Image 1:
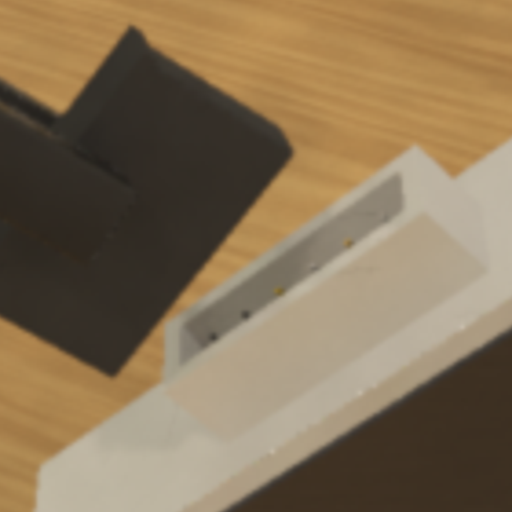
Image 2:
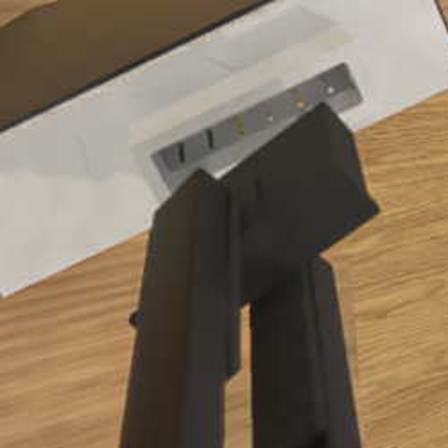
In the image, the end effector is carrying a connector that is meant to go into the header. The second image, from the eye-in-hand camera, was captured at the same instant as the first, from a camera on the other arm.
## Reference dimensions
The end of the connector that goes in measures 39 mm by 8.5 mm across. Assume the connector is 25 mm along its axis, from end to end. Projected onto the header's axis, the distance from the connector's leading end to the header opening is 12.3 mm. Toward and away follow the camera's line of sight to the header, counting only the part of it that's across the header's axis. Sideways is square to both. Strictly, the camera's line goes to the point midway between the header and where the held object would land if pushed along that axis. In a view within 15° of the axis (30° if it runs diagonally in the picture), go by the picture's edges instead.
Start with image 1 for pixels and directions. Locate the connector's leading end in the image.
(195,254)

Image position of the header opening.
(286,271)

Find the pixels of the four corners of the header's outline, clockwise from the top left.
(179,326), (400,169), (404,210), (178,368)

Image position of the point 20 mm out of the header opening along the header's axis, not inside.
(182,182)

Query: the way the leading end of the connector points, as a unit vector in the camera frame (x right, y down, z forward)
[0.82, 0.45, 0.36]

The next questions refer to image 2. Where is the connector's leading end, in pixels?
(248,183)

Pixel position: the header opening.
(256,128)

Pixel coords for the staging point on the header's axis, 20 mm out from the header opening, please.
(269,170)

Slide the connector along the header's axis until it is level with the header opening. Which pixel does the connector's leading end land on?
(242,157)

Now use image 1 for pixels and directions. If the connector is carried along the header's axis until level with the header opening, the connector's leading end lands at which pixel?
(260,308)

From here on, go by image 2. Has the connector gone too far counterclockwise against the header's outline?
Yes

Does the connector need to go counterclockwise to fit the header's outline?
No

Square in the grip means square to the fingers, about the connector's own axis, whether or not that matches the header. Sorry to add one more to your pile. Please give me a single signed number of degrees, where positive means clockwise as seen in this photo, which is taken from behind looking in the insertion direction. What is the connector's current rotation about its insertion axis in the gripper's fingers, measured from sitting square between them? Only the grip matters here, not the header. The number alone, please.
9

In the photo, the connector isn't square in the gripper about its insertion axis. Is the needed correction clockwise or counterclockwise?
Counterclockwise

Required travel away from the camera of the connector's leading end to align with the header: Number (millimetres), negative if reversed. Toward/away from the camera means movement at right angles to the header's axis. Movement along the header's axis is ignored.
-5

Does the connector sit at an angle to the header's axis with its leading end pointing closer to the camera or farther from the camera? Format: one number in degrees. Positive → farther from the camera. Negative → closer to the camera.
-6

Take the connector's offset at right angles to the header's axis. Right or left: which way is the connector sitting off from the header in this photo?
left
